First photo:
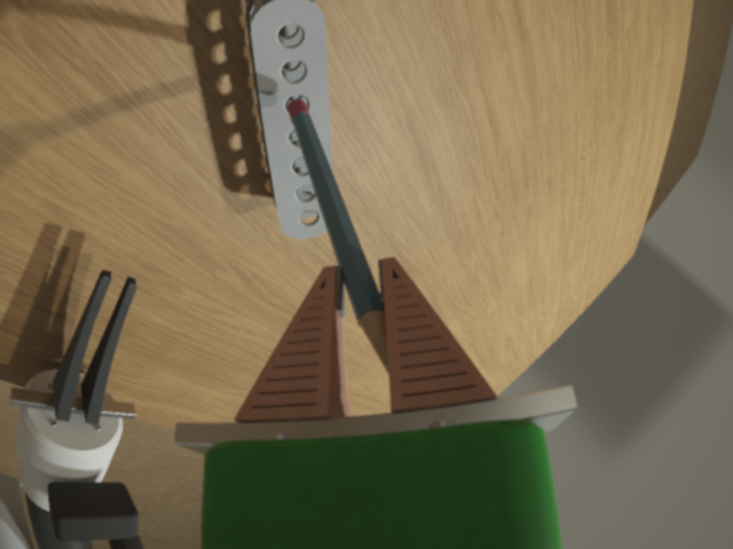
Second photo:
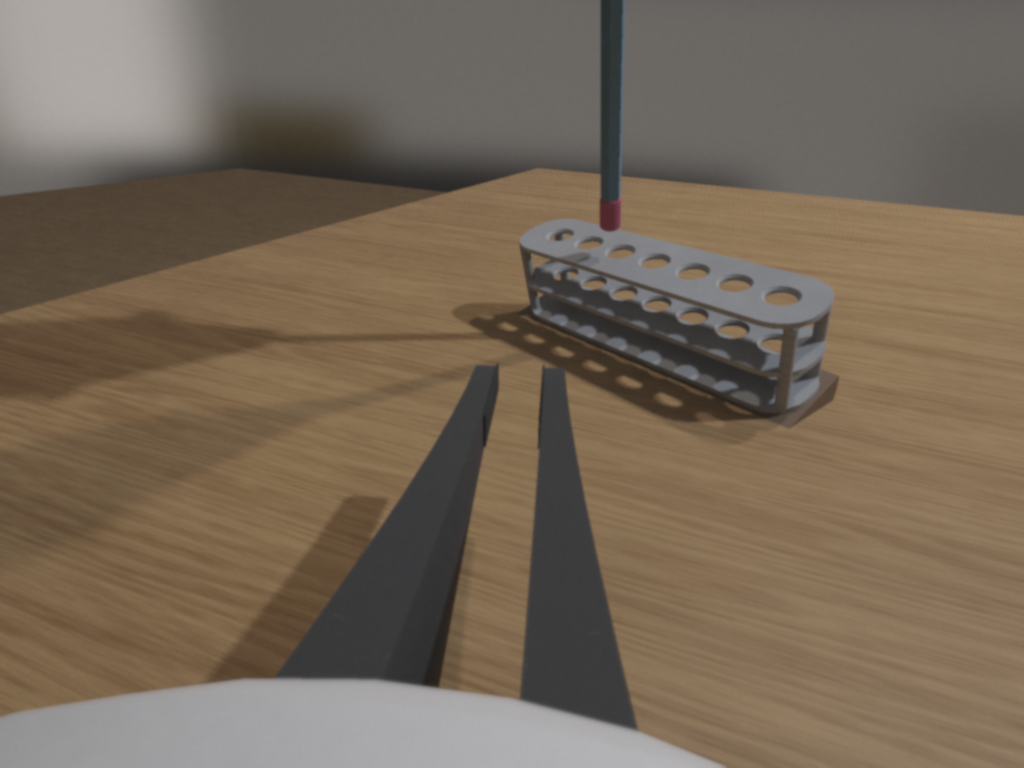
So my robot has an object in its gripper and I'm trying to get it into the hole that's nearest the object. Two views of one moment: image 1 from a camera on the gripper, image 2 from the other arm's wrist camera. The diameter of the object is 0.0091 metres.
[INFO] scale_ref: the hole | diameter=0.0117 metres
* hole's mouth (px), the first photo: (296, 105)
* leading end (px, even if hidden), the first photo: (296, 106)
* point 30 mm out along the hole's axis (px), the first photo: (304, 130)
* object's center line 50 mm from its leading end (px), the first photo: (317, 164)
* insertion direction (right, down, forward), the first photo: [-0.26, -0.71, 0.65]
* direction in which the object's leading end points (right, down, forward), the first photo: [-0.28, -0.76, 0.58]
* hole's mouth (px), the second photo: (620, 251)
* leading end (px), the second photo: (610, 228)
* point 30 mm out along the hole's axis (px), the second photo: (615, 185)
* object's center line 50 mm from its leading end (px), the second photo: (611, 107)
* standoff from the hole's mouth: 11 mm
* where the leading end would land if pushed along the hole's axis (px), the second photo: (611, 250)
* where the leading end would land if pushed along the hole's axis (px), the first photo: (294, 98)
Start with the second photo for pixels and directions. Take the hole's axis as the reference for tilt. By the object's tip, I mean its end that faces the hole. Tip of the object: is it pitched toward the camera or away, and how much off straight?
Away, 2°
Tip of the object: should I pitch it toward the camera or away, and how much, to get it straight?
Toward, 2°
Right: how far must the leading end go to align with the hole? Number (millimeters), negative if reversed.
4
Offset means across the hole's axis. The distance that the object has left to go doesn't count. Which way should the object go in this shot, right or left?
It should go right.
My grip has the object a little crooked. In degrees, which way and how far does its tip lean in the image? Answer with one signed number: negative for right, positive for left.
5°
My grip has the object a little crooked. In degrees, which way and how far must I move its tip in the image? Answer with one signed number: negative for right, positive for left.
-5°
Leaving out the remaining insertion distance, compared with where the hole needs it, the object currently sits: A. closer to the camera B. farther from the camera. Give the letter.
B
